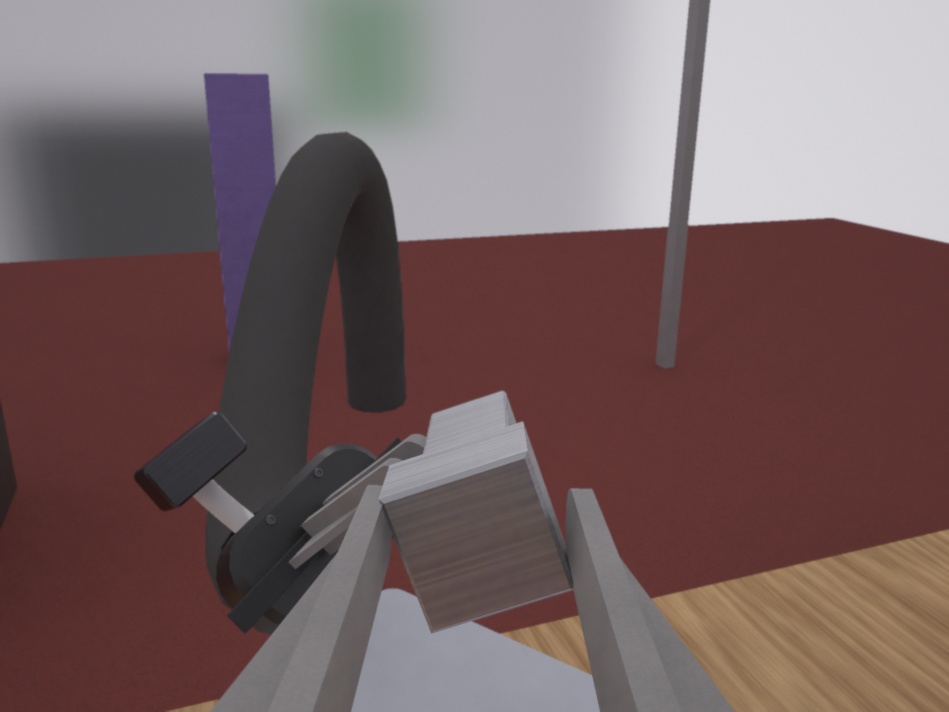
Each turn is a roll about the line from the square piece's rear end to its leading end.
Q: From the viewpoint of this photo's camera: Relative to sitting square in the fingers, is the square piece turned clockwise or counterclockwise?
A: Counterclockwise
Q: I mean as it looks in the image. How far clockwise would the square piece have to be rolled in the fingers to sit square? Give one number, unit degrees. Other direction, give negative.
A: 20
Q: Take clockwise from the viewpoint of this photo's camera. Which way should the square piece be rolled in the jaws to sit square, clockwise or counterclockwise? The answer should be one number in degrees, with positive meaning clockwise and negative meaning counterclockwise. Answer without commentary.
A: 20
